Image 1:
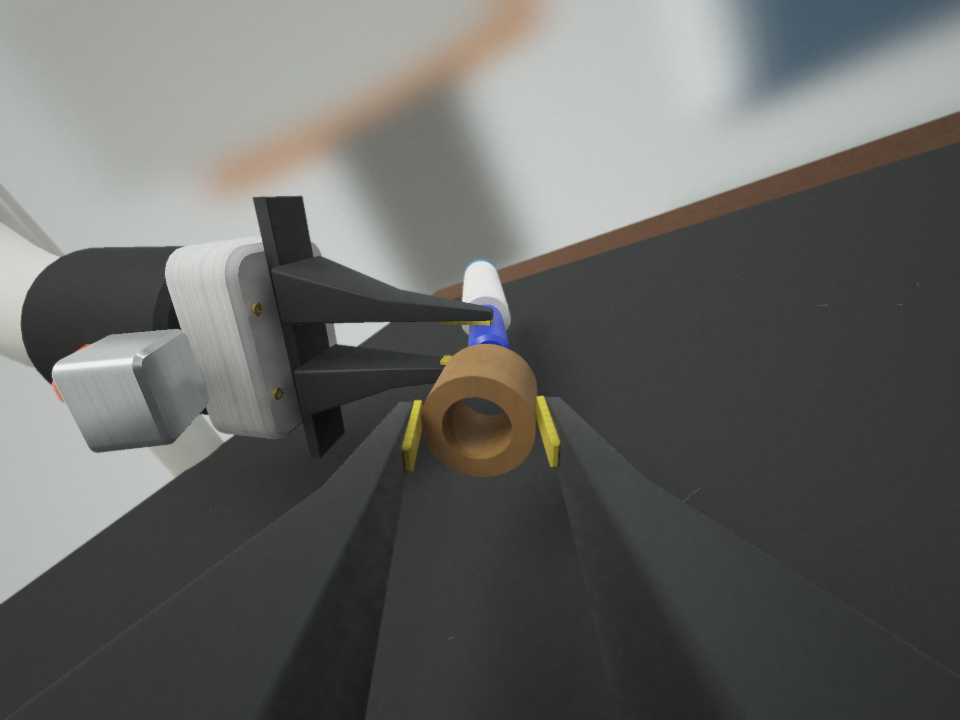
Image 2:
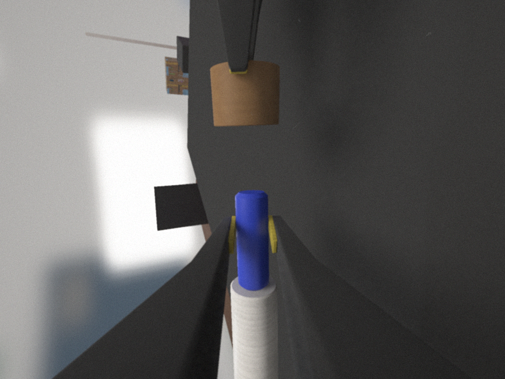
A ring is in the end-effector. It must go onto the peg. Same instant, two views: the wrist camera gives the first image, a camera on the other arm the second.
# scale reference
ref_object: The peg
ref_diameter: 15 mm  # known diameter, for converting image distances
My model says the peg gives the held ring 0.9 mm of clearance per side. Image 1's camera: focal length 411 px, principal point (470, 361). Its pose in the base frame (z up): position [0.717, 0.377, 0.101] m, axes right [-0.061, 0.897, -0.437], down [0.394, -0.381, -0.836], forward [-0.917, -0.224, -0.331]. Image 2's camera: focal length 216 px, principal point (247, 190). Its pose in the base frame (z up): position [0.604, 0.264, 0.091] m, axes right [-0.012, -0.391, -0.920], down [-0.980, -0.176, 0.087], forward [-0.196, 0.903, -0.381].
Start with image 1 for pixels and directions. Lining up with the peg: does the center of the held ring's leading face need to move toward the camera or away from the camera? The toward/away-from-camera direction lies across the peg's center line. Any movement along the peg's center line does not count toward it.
Away
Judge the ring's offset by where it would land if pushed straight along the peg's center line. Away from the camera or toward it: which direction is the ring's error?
Toward the camera.
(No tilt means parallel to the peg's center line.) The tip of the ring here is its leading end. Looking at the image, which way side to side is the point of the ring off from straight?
Right
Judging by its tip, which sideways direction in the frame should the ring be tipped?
Left
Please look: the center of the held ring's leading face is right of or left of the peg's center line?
Left
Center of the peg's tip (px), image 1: (489, 356)
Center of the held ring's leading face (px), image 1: (488, 389)
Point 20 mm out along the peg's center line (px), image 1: (492, 380)
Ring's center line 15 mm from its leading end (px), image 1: (480, 416)
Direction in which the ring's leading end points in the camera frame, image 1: [0.17, -0.38, 0.91]
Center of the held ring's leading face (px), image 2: (246, 125)
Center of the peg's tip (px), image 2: (251, 191)
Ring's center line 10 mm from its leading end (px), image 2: (245, 100)
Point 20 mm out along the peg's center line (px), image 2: (250, 146)
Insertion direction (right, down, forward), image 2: [0.03, 0.99, 0.14]
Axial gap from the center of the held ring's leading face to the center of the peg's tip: 29.0 mm
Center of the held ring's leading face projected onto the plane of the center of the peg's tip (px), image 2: (248, 192)
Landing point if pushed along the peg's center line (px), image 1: (485, 352)
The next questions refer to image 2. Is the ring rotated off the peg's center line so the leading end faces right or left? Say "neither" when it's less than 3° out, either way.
neither
